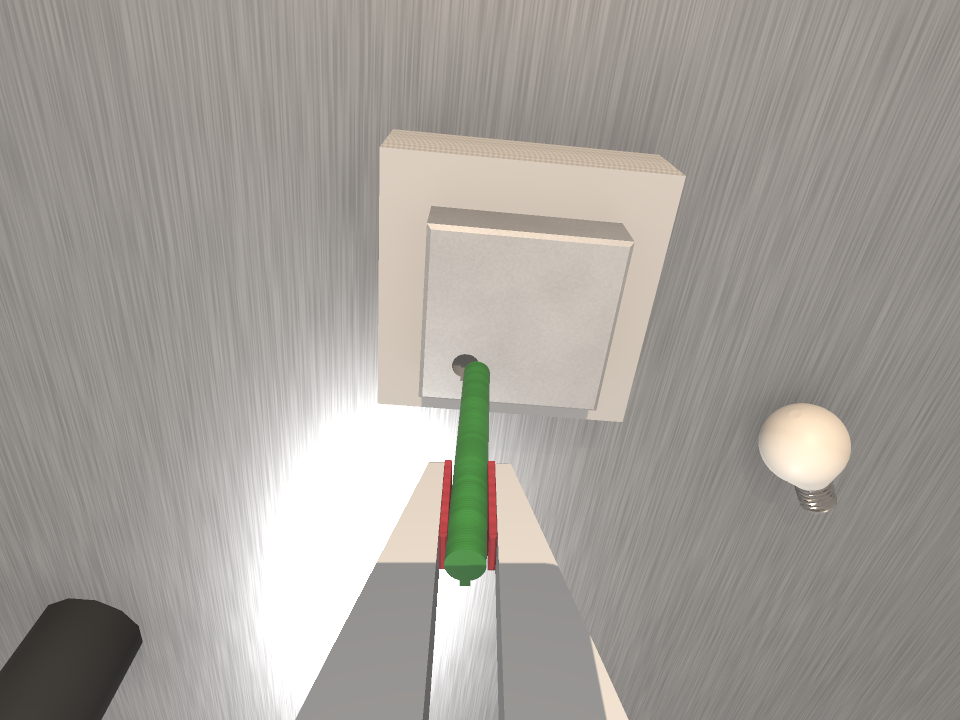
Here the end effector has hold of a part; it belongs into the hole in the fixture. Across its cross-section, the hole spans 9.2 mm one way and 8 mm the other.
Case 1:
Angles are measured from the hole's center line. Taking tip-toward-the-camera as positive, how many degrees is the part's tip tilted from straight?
-4 degrees

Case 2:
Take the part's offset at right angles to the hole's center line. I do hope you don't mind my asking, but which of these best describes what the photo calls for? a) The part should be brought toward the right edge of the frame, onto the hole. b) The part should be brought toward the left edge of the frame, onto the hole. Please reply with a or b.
b

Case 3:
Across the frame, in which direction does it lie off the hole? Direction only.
right

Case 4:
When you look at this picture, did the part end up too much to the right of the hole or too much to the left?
right

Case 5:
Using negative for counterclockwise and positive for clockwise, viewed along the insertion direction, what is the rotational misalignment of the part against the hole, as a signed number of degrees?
-4°

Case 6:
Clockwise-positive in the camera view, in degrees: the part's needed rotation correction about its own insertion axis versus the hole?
4°

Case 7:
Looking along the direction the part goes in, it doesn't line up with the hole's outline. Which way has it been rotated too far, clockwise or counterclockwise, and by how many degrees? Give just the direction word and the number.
counterclockwise 4
